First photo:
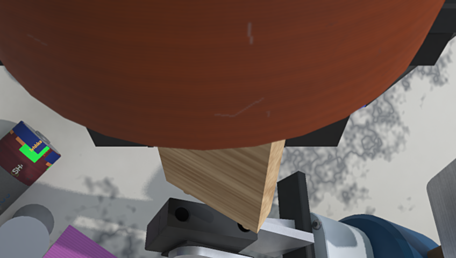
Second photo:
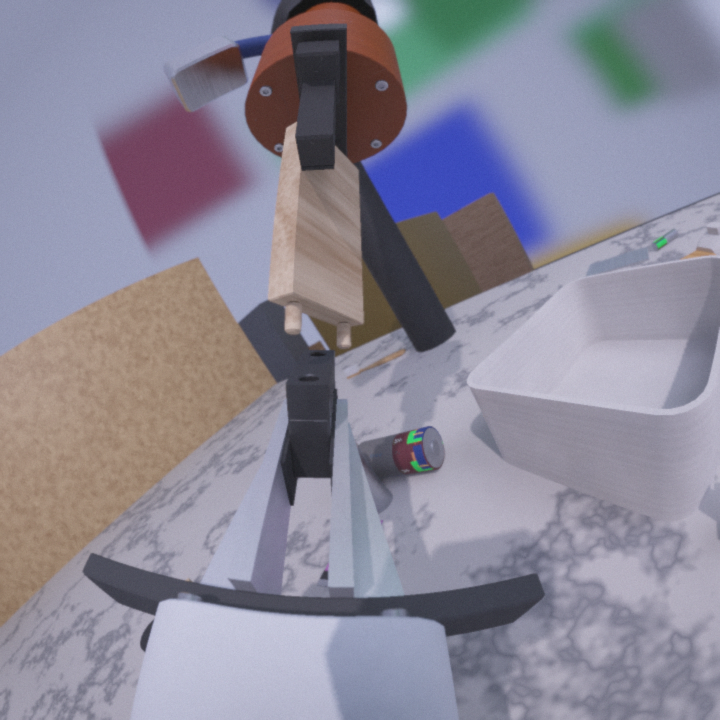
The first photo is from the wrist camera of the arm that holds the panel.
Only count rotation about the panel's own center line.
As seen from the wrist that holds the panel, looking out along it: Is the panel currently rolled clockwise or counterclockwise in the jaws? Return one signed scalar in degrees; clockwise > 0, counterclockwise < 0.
31.6
